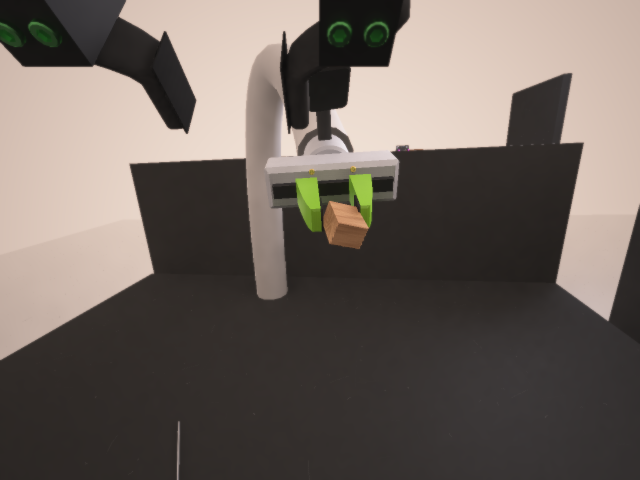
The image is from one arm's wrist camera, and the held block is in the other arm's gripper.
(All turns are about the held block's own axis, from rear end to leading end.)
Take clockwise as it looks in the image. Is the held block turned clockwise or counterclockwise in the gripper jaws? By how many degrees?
clockwise, 21°
